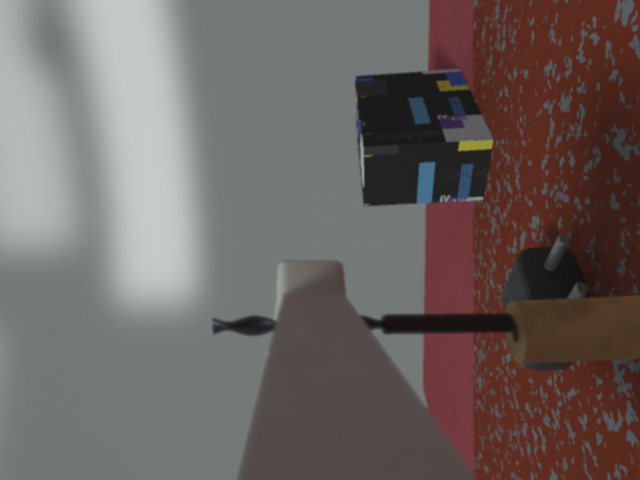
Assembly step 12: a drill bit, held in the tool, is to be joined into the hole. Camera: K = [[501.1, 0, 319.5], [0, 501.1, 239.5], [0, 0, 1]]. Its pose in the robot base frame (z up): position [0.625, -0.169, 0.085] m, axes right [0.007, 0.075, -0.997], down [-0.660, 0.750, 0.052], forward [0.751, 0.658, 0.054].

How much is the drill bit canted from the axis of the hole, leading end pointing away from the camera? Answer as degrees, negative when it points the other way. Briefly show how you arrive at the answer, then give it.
If it were straight, the drill bit would be seen about 73° from end-on
It's seen about 62° from end-on
Its back end leans 73 - 62 = 11° towards the camera, so its leading end points away from the camera
Final answer: 11
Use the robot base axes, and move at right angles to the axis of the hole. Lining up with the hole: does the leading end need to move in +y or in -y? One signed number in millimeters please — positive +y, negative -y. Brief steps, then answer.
Move down in the image ≈ 1.5 mm, along [-0.79, 0.62, 0.00]
Move away from the camera ≈ -0.5 mm, along [0.62, 0.79, 0.00]
y: 1.5 × 0.62 + -0.5 × 0.79 = 0.5 mm
Final answer: 0.5
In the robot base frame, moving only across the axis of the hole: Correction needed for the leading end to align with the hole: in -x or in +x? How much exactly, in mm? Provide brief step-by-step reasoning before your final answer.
Move down in the image ≈ 1.5 mm, along [-0.79, 0.62, 0.00]
Move away from the camera ≈ -0.5 mm, along [0.62, 0.79, 0.00]
x: 1.5 × -0.79 + -0.5 × 0.62 = -1.5 mm
Final answer: 1.5 mm -x
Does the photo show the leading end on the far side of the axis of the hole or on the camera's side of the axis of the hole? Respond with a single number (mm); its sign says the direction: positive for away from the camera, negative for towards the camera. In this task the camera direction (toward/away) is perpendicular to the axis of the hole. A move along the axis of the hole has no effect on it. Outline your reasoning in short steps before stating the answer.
Leading end at (510, 322), hole at (515, 332)
Gap along the axis ≈ 0.4 mm
Pushed straight in, it lands at (513, 322)
Its miss has a component of 1.0 px away from the camera
Scale that way ≈ 1.94 px/mm
Offset = 1.0 / 1.94 = 0.5 mm
Final answer: 0.5
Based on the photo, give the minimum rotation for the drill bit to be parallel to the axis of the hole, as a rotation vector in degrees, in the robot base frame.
[-10, 5, 0]
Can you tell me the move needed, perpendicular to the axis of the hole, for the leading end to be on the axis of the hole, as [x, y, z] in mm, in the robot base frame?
[-1.5, 0.5, 0.0]
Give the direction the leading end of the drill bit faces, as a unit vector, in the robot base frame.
[0.10, 0.17, -0.98]
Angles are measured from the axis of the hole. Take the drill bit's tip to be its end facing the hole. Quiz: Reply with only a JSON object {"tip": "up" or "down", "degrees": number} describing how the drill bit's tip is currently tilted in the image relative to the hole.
{"tip": "down", "degrees": 2}
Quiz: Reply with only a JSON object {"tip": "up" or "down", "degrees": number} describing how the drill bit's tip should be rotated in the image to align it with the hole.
{"tip": "up", "degrees": 2}
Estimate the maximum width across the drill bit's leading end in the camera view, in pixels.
19
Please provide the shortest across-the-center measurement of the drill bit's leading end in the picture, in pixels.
9
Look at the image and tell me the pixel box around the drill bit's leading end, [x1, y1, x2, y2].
[505, 313, 515, 332]
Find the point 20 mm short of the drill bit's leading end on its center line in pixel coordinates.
(392, 324)
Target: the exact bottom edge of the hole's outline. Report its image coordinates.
(516, 342)
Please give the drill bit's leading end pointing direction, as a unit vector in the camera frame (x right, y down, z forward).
[0.99, 0.01, 0.13]
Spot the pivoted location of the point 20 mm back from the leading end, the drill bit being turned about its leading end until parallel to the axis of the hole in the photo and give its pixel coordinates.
(388, 327)
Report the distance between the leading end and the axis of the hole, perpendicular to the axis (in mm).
1.6
